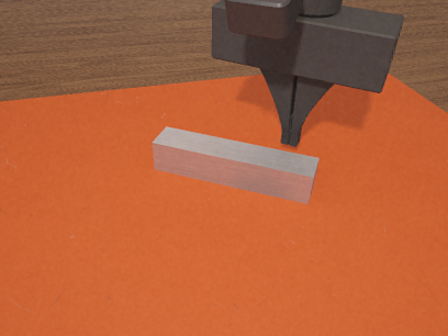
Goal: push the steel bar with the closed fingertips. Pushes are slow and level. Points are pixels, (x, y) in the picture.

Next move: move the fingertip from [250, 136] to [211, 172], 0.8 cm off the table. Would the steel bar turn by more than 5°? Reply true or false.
true
